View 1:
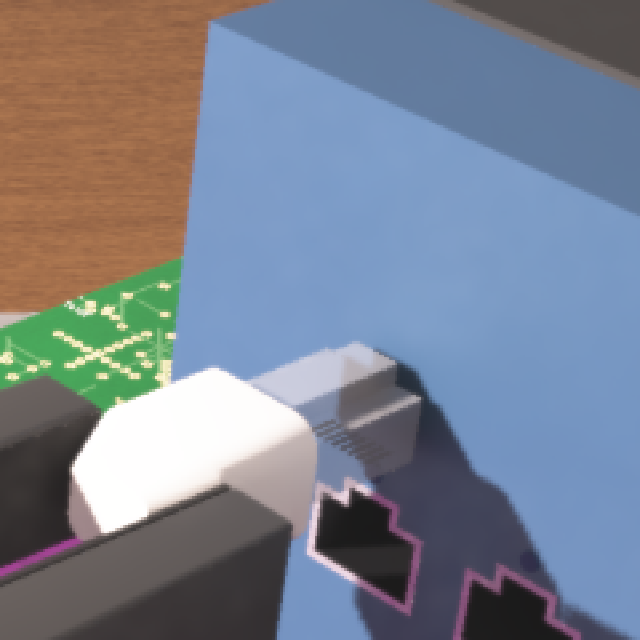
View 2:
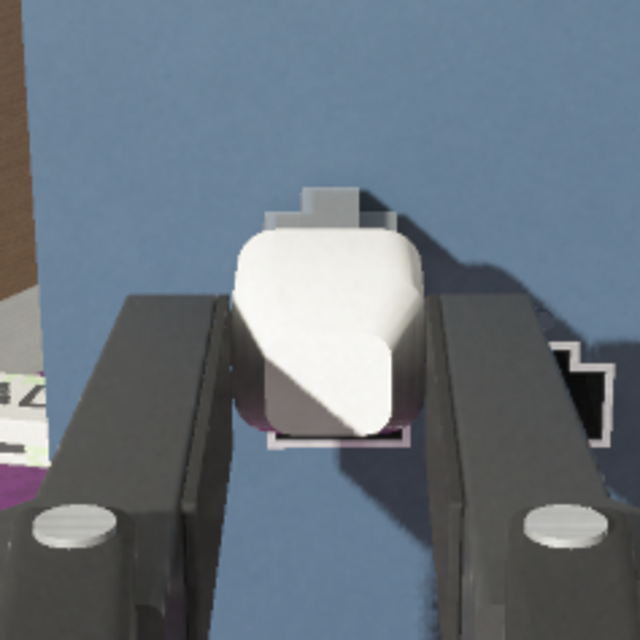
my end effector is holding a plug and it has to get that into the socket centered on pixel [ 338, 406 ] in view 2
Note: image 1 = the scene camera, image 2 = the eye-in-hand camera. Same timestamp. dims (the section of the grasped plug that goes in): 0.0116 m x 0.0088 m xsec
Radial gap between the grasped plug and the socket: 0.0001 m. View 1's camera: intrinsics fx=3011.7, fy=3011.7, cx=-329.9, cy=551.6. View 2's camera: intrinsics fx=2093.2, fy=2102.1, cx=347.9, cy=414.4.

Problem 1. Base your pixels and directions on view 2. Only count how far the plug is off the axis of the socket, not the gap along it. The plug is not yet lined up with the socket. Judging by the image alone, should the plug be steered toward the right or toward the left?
Toward the right
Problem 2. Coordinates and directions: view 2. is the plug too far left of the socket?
yes
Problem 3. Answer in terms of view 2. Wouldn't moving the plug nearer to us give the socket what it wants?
No
